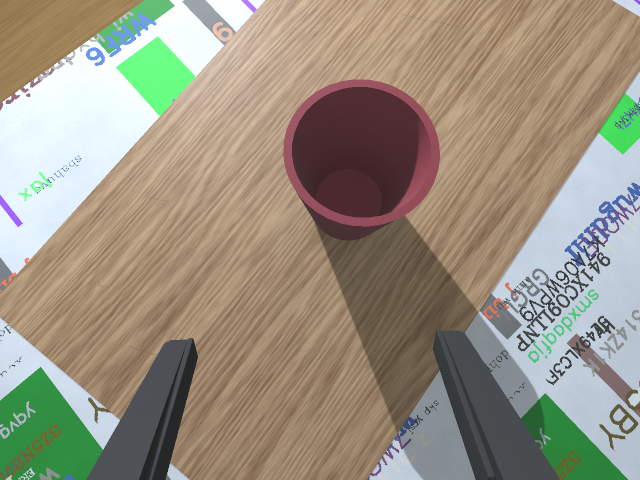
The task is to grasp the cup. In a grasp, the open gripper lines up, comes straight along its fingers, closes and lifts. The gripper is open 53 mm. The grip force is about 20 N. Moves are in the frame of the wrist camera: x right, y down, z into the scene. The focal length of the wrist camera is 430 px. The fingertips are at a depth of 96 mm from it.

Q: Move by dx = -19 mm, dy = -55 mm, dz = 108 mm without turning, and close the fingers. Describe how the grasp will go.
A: A finger hits the cup on the way in.

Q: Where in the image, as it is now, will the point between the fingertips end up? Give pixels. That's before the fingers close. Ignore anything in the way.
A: [278, 171]

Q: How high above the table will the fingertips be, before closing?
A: 43 mm
